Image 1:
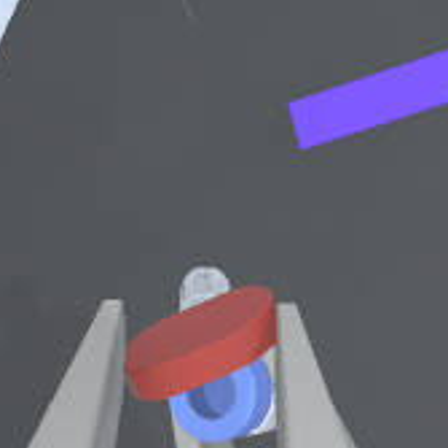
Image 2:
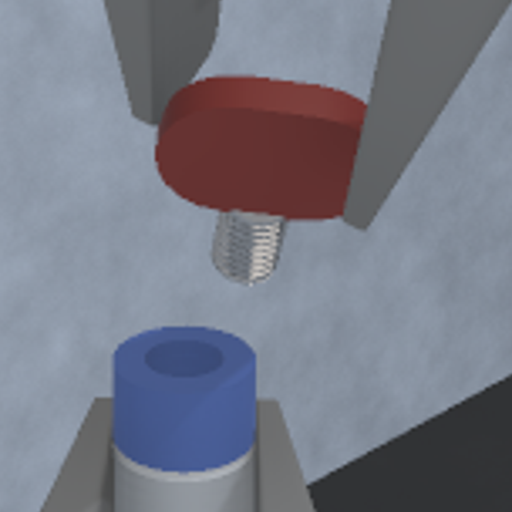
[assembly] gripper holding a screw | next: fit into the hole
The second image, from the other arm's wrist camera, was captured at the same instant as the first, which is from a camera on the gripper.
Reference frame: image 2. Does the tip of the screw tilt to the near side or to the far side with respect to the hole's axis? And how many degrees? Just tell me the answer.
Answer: far side, 30°
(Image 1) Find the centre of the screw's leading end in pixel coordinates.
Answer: (206, 288)
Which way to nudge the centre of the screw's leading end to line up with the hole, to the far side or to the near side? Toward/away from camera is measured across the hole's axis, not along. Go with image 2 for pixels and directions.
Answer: near side
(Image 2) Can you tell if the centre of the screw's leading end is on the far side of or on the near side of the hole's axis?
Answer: far side
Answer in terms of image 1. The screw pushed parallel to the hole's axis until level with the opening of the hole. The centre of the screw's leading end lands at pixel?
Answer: (217, 290)
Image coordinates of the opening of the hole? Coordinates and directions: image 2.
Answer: (184, 358)
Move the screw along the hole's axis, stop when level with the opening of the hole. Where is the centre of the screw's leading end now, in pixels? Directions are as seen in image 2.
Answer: (243, 299)
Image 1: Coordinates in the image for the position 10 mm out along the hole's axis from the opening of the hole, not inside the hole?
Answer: (188, 393)
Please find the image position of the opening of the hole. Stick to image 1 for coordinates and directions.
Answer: (211, 391)
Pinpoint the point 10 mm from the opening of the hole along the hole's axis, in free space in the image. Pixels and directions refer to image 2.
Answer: (184, 270)
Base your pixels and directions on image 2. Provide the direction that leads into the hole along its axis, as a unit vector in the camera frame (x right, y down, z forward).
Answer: [0.00, 0.97, 0.24]
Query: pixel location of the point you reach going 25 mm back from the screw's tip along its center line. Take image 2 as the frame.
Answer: (279, 113)
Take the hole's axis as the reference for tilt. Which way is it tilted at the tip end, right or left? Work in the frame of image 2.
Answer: left
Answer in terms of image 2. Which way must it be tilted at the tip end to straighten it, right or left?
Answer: right
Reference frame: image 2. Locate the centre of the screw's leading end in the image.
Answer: (243, 257)
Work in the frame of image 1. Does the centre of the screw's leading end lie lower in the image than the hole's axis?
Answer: no
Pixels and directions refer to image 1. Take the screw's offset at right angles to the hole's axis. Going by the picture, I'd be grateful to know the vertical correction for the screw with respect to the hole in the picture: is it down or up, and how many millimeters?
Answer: Down, 15.9 mm
